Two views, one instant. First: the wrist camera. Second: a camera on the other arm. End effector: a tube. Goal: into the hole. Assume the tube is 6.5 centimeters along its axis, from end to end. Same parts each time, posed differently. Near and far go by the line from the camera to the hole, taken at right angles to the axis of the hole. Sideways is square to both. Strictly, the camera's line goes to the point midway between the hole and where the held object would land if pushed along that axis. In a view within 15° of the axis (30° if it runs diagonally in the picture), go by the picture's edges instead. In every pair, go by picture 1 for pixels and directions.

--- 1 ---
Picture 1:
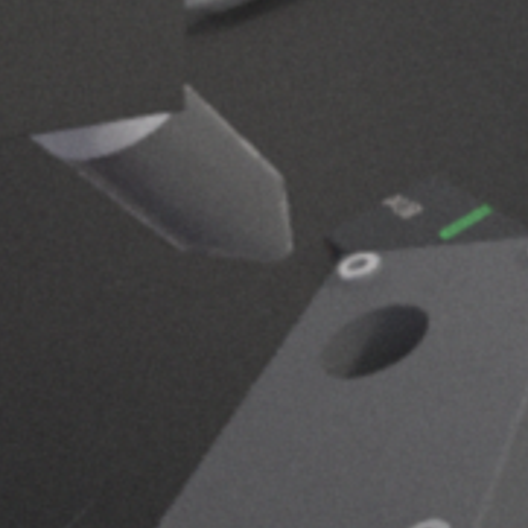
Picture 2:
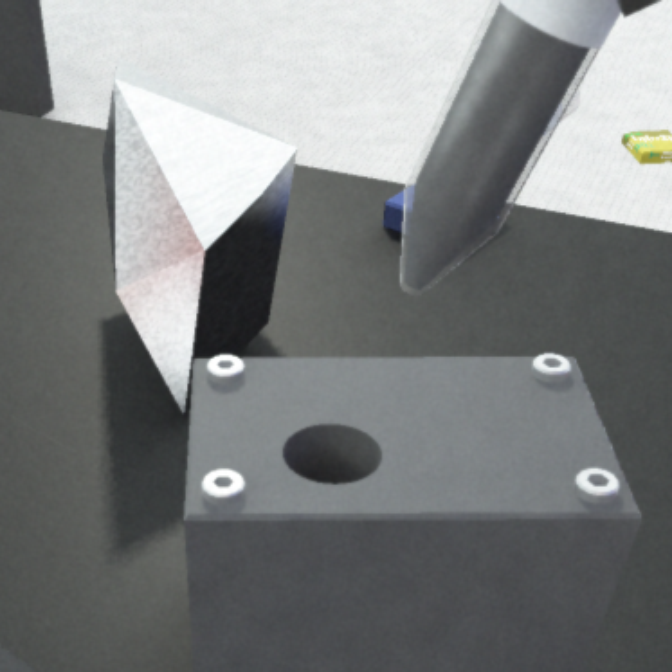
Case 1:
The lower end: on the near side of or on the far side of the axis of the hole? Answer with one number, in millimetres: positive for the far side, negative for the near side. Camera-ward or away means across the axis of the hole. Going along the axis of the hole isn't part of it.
-6
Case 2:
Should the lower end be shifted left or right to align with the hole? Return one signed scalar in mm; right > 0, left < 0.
6
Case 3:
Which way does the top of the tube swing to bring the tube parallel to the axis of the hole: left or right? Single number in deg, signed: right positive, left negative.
13
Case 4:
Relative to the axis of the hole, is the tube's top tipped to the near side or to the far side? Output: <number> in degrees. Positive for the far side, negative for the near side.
-14
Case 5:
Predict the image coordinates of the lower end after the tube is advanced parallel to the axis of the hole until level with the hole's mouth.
(341, 384)

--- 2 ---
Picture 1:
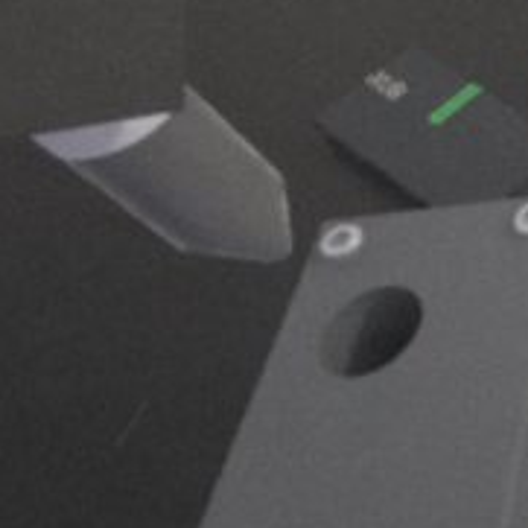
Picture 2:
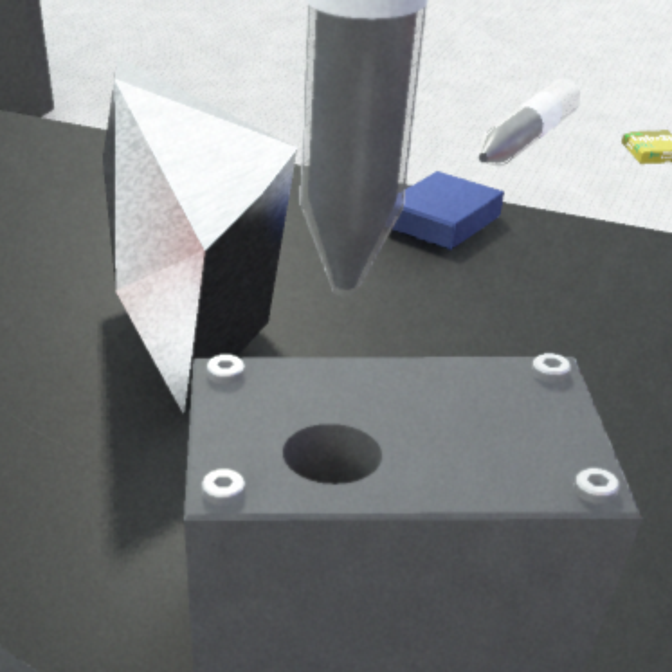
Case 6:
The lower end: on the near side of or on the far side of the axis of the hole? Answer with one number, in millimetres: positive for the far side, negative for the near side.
0
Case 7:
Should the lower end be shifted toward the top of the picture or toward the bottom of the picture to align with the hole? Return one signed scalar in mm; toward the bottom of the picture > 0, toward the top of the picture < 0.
0
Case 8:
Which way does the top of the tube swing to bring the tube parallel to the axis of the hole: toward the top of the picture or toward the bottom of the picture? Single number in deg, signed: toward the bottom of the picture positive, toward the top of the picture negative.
0
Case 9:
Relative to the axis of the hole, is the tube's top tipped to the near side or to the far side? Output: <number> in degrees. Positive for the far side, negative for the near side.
0
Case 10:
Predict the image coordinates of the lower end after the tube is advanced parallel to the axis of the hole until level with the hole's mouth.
(371, 330)

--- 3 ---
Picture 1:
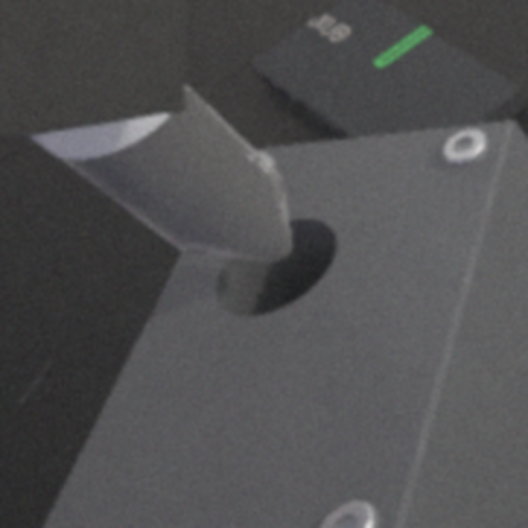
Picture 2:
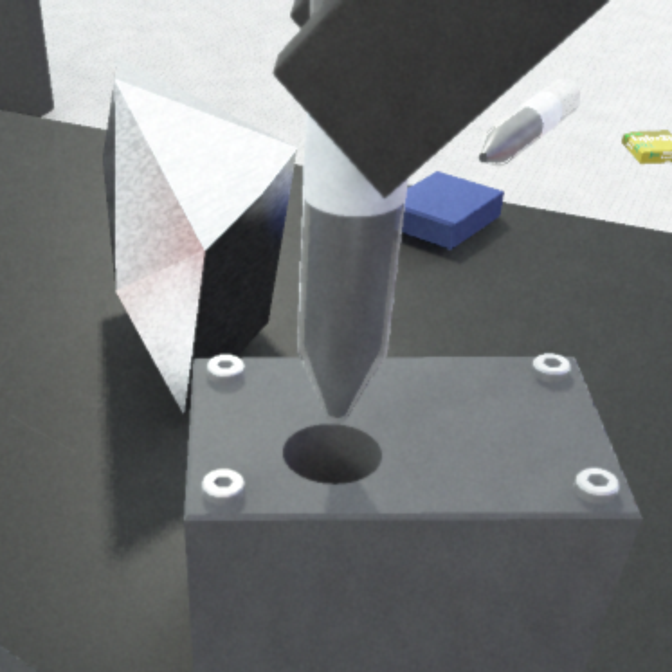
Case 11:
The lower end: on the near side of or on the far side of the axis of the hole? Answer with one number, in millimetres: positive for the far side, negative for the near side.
-2
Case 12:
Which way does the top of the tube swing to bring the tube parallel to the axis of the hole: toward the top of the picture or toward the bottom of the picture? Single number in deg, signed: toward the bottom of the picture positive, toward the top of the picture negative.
0
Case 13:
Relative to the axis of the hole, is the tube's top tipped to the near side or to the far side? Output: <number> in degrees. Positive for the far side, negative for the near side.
0
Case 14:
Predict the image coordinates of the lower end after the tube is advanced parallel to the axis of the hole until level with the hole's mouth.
(296, 266)

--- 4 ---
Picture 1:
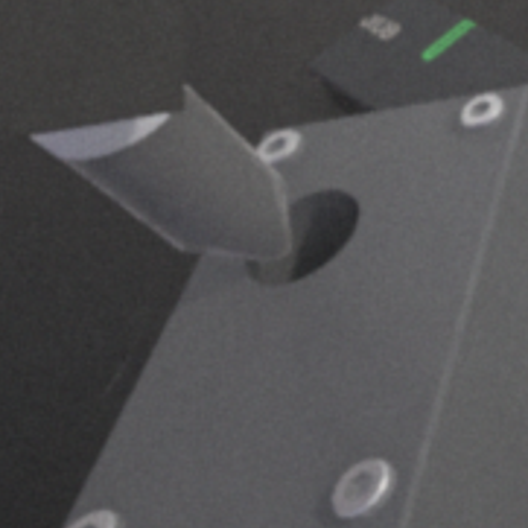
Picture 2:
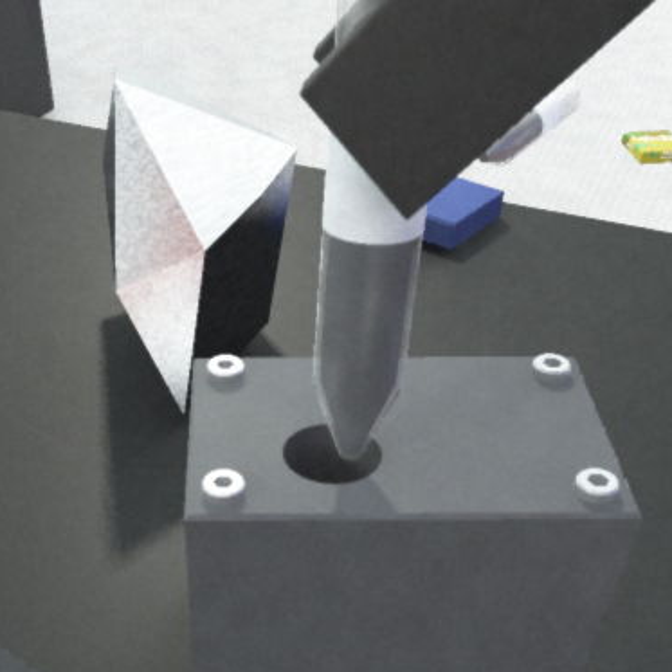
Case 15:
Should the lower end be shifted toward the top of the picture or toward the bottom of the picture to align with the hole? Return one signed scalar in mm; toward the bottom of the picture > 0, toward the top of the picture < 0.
-3
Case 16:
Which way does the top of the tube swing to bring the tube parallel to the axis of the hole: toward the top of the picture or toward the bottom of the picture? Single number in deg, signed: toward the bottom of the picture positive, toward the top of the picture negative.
3
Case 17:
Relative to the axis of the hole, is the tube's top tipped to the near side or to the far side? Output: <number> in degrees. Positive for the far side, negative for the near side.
-6
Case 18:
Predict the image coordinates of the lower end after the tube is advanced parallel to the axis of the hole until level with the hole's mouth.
(283, 254)

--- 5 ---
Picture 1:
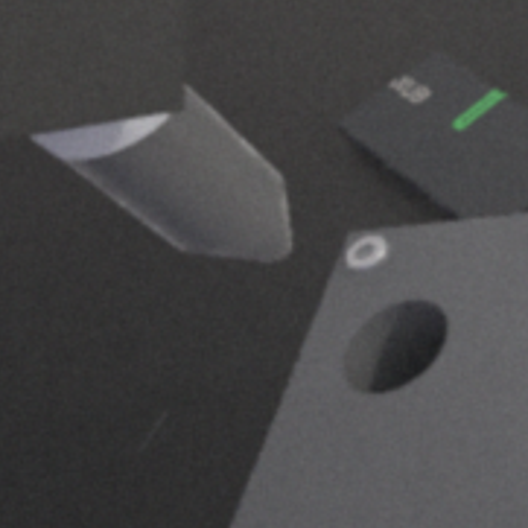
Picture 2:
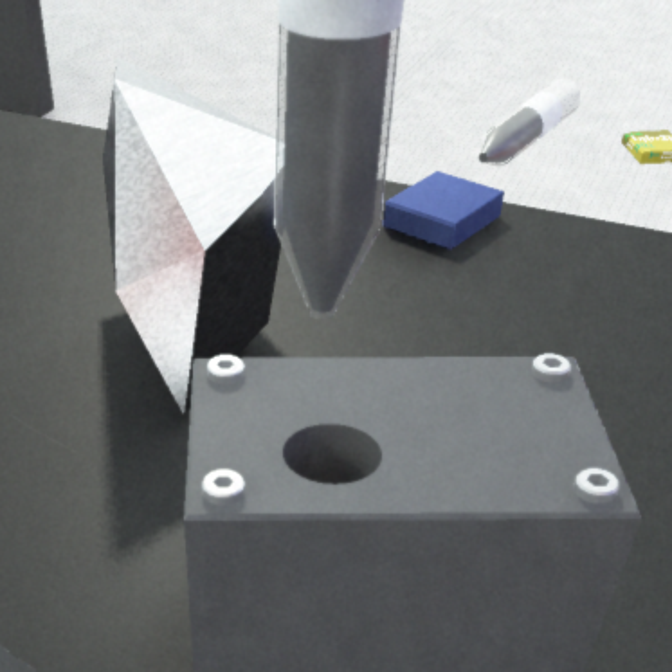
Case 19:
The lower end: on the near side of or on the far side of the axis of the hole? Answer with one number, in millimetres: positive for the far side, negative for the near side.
6
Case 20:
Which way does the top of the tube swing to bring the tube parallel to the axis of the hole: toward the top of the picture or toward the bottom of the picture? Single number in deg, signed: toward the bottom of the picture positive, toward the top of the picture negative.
0
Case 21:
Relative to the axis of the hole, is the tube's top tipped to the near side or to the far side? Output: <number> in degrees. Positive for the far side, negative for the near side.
0
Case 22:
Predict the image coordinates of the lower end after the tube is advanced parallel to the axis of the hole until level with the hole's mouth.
(369, 329)

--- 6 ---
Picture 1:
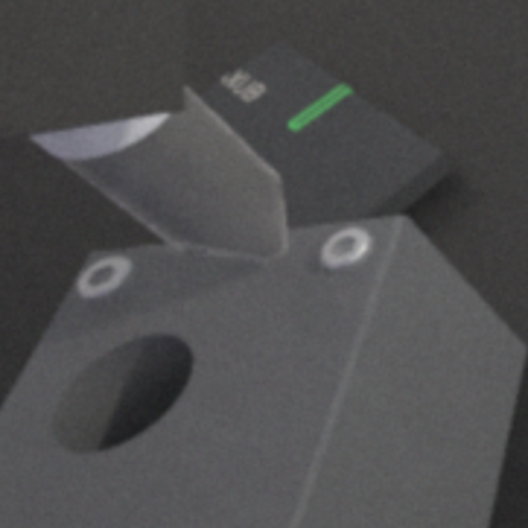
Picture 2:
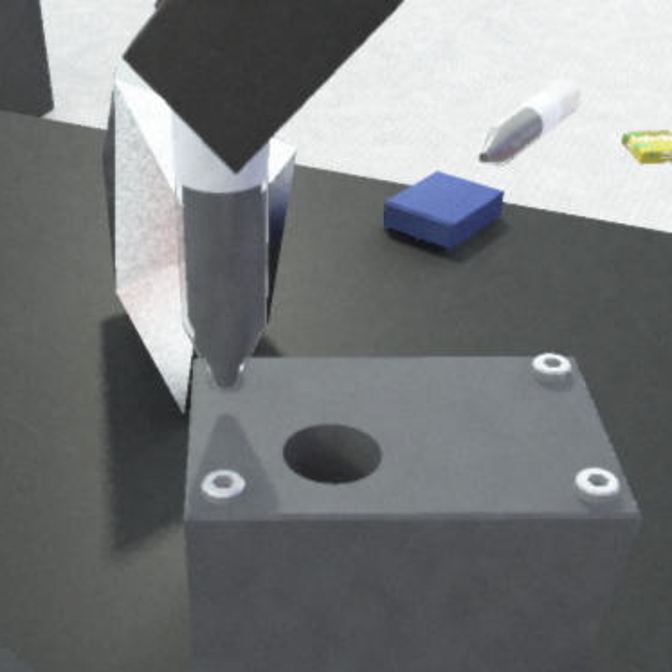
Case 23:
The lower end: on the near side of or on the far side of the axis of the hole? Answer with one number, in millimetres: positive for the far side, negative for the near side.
-2
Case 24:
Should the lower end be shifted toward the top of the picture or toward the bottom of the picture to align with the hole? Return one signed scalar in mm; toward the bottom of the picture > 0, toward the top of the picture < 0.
21
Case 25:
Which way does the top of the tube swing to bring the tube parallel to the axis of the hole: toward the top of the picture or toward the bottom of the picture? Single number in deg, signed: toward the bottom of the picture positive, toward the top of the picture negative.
0
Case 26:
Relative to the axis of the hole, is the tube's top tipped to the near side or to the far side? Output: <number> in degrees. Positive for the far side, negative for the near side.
0
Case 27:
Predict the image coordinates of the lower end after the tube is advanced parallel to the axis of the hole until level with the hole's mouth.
(286, 260)
